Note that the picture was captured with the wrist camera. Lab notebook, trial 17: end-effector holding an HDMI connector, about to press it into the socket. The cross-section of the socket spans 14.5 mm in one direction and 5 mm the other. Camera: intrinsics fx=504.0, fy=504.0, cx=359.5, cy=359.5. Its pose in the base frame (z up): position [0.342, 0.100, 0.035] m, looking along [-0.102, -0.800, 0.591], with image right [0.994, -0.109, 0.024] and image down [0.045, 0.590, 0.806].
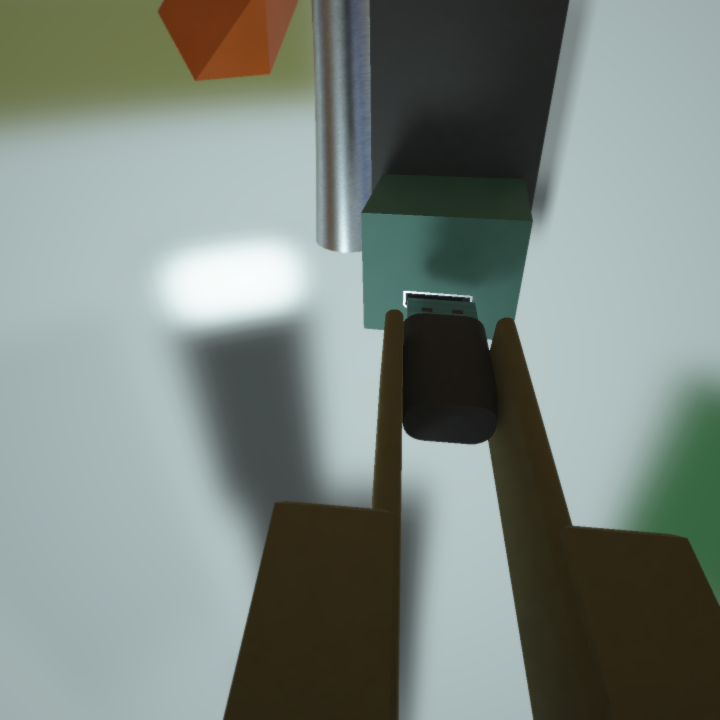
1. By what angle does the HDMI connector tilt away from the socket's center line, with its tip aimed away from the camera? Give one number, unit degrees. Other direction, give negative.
-3
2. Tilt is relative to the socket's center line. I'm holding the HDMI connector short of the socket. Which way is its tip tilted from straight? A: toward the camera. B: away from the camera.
A
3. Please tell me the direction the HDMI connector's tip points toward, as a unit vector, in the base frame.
[-0.03, -1.00, -0.05]
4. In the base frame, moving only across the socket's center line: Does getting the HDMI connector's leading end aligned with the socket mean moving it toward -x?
yes
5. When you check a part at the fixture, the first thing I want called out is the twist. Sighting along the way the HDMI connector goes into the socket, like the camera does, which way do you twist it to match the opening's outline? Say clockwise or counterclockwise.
counterclockwise
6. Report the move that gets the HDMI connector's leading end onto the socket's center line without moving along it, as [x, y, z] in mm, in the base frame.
[-0.9, -0.1, 3.6]
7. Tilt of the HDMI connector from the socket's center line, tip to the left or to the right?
left
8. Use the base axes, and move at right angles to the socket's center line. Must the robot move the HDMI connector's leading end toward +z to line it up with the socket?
yes
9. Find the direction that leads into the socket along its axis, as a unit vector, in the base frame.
[0.09, -1.00, 0.00]
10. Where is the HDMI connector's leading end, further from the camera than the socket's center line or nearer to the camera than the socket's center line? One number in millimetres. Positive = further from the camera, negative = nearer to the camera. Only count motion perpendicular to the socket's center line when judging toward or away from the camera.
-3.7
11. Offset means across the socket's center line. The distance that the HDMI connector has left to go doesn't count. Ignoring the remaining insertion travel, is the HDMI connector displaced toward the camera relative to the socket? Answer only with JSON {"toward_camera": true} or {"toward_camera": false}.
{"toward_camera": true}
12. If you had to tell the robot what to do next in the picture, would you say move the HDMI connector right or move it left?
I'd say move it left.
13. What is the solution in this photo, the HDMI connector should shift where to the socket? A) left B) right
A
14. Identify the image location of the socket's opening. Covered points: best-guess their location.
[436, 304]
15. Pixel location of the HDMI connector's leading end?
[439, 308]
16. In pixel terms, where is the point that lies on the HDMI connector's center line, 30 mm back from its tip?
[448, 409]
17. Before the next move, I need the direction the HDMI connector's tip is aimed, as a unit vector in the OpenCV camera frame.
[0.07, -0.63, 0.77]
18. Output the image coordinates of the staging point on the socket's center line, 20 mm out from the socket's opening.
[428, 355]
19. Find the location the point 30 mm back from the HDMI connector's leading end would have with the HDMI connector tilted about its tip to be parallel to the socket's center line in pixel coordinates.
[426, 400]
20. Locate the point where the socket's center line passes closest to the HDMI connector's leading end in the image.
[434, 322]
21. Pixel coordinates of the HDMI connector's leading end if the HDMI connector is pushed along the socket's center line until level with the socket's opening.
[442, 290]
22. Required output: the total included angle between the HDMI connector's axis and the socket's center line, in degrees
8°
